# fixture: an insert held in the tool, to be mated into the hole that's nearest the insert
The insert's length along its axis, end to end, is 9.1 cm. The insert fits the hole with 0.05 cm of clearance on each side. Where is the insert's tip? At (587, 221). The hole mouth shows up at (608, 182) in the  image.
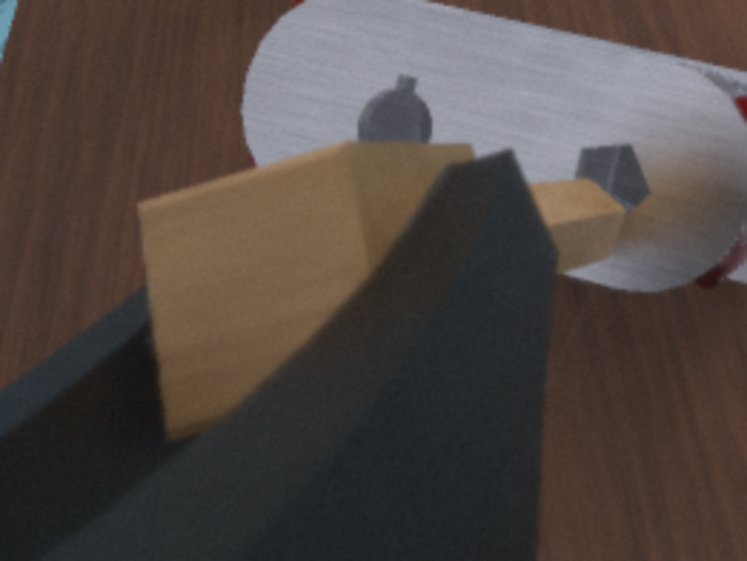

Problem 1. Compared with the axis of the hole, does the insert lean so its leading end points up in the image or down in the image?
down
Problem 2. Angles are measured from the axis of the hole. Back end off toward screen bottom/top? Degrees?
Toward screen top, 2°
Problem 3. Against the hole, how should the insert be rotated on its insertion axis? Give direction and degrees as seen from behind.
Clockwise 29°
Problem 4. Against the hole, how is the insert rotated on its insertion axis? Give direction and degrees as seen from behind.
Anticlockwise 29°
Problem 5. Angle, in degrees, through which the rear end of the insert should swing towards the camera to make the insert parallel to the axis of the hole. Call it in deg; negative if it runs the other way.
-1
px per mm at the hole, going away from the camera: 5.5
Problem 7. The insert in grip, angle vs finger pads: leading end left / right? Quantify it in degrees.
1° left
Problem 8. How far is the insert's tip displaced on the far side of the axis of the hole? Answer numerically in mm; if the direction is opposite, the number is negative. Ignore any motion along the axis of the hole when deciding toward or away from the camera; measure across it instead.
5.1
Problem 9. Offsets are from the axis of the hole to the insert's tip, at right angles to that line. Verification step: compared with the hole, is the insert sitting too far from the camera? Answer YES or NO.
YES
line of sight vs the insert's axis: 18°
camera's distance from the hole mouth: 18.2 cm
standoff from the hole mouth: 0.4 mm
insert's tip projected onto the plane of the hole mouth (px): (587, 221)
